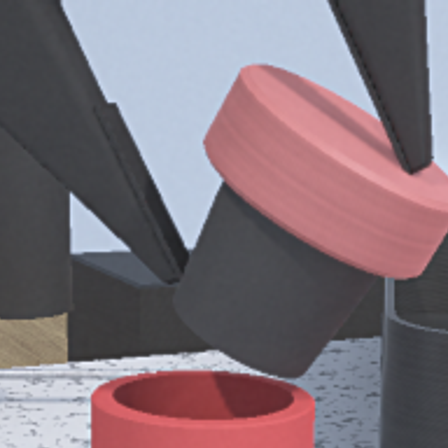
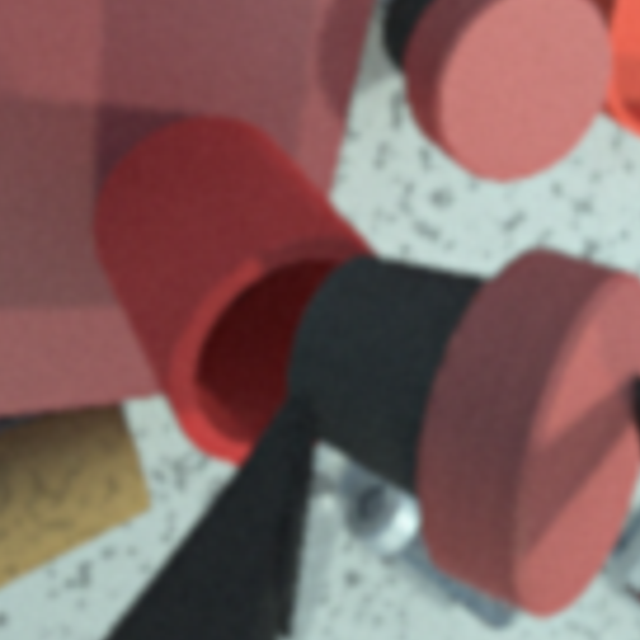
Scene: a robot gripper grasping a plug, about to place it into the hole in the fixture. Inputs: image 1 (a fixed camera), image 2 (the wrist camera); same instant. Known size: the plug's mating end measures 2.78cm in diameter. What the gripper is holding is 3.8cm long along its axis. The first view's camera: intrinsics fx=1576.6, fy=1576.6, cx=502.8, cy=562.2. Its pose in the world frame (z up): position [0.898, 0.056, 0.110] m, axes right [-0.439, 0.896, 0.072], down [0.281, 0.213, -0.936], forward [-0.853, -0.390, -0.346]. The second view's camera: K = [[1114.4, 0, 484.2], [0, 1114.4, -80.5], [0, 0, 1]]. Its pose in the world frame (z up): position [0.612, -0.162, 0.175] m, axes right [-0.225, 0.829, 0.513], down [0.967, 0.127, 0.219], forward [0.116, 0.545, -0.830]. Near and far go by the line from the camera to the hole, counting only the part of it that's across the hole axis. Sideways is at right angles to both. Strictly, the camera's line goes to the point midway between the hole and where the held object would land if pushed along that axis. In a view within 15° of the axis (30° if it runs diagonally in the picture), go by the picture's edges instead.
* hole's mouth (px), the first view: (204, 395)
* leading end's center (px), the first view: (240, 334)
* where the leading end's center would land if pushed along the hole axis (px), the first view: (239, 390)

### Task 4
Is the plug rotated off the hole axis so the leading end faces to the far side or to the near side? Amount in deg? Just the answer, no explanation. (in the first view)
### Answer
10° to the far side

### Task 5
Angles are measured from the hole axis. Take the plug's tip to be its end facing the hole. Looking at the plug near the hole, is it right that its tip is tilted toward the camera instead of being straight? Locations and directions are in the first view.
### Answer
No
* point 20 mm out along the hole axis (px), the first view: (205, 271)
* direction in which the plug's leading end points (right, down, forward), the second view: [-0.86, -0.12, 0.50]
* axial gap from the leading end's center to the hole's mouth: 9.4 mm
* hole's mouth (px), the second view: (294, 352)
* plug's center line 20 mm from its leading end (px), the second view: (473, 391)
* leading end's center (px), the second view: (345, 343)
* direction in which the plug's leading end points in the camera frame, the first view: [-0.53, 0.76, 0.36]
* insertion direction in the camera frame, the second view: [-0.51, -0.22, 0.83]
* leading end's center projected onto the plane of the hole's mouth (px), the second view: (318, 308)

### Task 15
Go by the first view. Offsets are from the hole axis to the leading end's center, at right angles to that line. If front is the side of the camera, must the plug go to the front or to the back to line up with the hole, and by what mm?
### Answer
To the front, 4.1 mm.

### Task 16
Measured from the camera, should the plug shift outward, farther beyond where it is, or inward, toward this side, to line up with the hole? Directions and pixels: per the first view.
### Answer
Inward
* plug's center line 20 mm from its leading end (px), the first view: (301, 230)

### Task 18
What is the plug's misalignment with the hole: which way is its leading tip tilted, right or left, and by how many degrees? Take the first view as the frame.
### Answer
Left, 27 degrees

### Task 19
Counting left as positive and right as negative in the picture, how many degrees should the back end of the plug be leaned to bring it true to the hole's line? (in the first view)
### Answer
27°

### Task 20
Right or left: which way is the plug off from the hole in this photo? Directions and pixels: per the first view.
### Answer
It's off to the right.
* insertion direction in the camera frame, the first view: [-0.07, 0.94, 0.35]

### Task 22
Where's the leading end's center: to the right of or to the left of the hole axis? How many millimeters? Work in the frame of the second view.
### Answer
6.1 mm right

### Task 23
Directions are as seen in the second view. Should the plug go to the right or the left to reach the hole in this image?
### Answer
The left

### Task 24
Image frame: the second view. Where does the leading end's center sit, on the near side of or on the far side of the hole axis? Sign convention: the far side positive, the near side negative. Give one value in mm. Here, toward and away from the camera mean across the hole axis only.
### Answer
-3.4
